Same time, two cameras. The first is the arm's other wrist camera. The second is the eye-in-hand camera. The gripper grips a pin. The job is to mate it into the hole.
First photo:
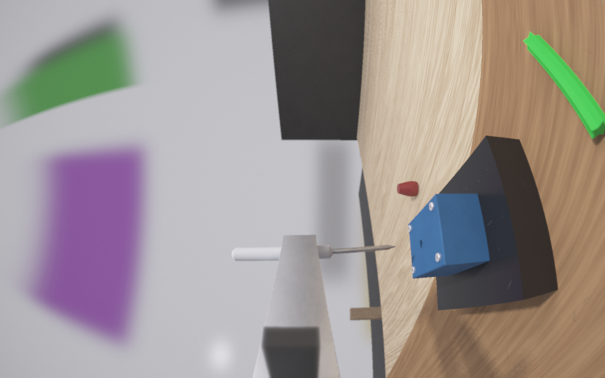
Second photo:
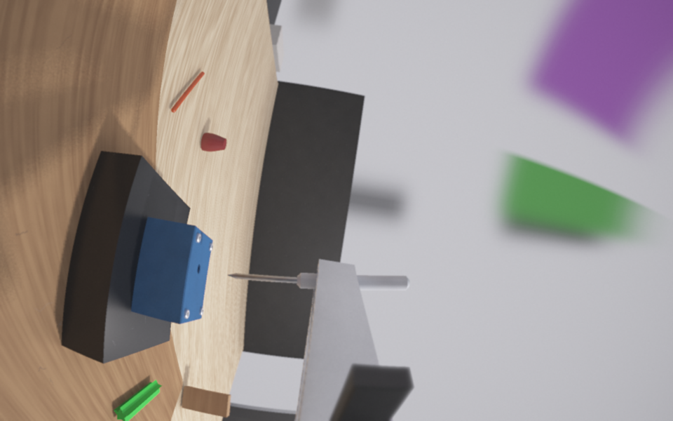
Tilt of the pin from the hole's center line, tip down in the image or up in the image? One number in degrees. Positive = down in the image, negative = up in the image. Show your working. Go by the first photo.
Tip at [395, 246]
50 mm back along its center line: [316, 252]
If it were straight, that would be at [315, 246]
The difference has a component of 5.7 px down in the image
At about 1.61 px/mm, that's 5.7 / 1.61 = 3.5 mm
Its tail end leans asin(3.5 / 50) = 4° that way, so its tip points up in the image
=> -4
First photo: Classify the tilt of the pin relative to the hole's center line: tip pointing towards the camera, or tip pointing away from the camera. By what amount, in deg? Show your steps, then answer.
If it were straight, the pin would be seen about 74° from end-on
It's seen about 77° from end-on
Its tail end leans 77 - 74 = 3° away from the camera, so its tip points towards the camera
=> 3 degrees towards
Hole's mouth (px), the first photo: [420, 244]
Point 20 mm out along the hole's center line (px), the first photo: [391, 245]
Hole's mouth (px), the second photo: [199, 268]
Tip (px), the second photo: [227, 275]
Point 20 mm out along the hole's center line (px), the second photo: [232, 274]
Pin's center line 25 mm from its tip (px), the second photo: [270, 278]
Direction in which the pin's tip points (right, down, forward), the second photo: [-0.99, -0.06, -0.11]
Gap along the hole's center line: 17.6 mm
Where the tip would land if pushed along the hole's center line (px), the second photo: [198, 269]
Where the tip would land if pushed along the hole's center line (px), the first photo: [421, 245]
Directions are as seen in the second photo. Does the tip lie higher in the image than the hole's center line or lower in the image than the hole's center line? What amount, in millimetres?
0.8 mm lower
